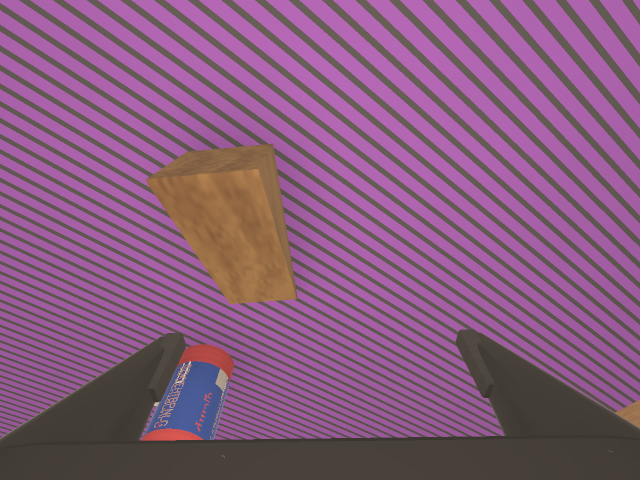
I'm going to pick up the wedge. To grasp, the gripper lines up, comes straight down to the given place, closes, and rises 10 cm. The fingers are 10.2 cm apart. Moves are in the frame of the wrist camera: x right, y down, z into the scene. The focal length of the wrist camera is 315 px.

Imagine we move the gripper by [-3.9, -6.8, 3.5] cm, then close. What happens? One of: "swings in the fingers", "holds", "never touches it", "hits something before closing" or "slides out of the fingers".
holds

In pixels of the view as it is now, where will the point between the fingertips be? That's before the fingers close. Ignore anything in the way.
[241, 174]

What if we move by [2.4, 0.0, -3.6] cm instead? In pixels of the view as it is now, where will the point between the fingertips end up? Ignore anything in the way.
[413, 379]

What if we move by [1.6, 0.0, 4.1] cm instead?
[353, 312]

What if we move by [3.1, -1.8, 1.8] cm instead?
[393, 283]

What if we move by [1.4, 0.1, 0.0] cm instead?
[357, 340]

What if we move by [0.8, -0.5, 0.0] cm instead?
[341, 324]

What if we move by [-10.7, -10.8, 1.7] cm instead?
[72, 74]

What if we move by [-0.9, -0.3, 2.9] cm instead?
[300, 312]
